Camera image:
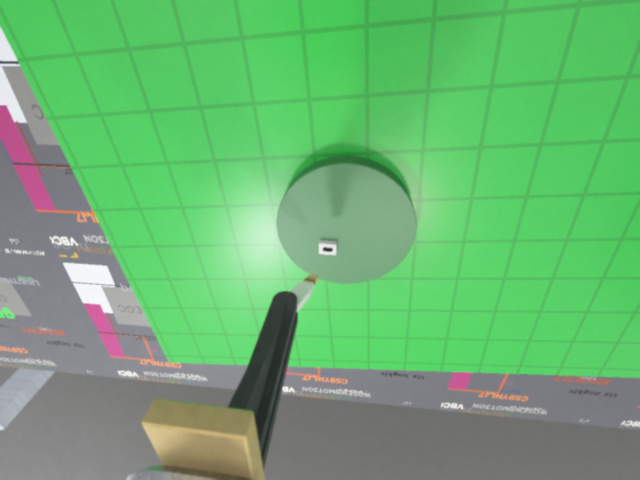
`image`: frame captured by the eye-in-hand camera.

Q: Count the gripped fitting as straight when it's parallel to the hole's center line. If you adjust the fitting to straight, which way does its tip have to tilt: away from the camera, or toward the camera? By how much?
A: Toward the camera, 6 degrees

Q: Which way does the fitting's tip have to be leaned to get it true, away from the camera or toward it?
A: Toward

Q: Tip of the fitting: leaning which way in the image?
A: Right

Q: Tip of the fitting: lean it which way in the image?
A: Left

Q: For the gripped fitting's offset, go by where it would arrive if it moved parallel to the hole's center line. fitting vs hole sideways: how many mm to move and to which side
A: 5.3 mm, right

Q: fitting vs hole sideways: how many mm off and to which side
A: 5.3 mm, left
